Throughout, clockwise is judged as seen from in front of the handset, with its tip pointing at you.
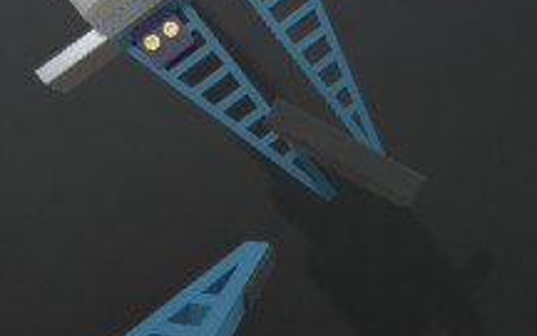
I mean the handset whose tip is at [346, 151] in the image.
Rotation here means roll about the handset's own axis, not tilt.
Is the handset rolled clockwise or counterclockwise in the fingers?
counterclockwise
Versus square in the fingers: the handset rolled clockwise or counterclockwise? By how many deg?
counterclockwise, 24°
